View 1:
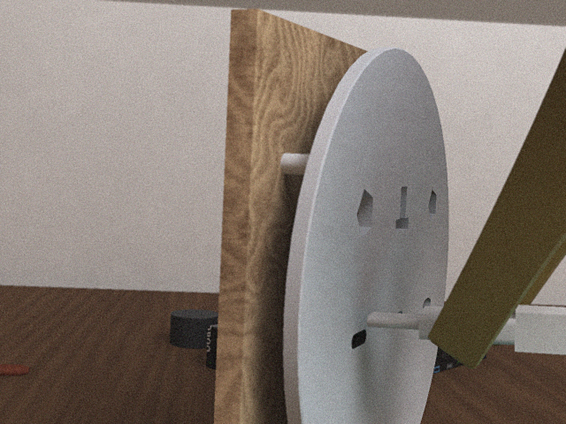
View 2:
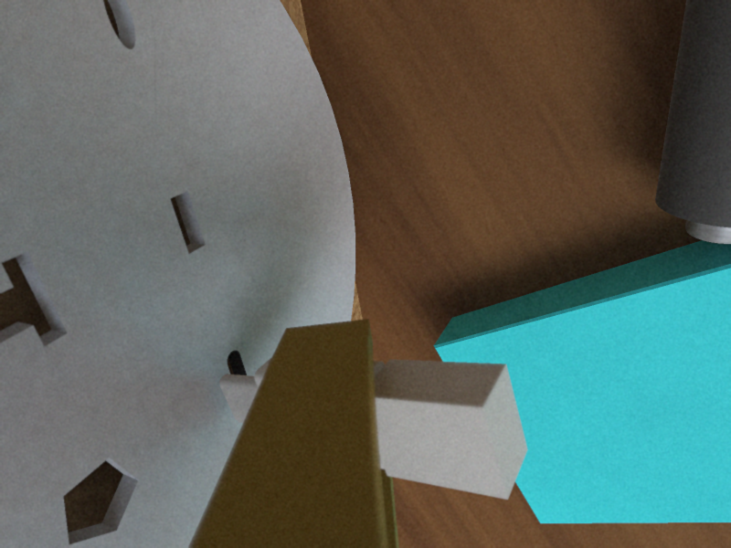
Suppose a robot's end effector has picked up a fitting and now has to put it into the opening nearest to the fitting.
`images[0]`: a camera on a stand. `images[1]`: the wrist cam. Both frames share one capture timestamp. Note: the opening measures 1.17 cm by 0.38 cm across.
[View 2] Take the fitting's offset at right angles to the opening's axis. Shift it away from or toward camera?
Away

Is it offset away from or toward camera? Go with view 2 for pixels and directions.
Toward

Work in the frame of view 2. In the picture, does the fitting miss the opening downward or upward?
It misses downward in the picture.

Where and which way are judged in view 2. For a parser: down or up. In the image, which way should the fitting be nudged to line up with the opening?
up

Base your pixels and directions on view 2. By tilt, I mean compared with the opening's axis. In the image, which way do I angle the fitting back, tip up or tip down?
Tip up

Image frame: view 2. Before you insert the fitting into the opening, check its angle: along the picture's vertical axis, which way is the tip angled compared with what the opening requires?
Down

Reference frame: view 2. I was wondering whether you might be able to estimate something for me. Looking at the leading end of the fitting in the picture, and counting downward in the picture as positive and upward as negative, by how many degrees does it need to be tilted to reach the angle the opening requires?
-5°

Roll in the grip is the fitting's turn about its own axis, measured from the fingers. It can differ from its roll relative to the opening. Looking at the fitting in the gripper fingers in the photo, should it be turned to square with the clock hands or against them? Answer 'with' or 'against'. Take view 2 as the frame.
against

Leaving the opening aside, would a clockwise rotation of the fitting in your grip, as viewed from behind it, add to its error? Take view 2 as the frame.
Yes

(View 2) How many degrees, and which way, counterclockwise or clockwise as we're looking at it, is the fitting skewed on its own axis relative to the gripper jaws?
4 degrees clockwise

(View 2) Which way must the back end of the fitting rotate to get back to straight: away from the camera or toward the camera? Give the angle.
Away from the camera, 9°

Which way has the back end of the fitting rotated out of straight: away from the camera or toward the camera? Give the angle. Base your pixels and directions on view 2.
Toward the camera, 9°
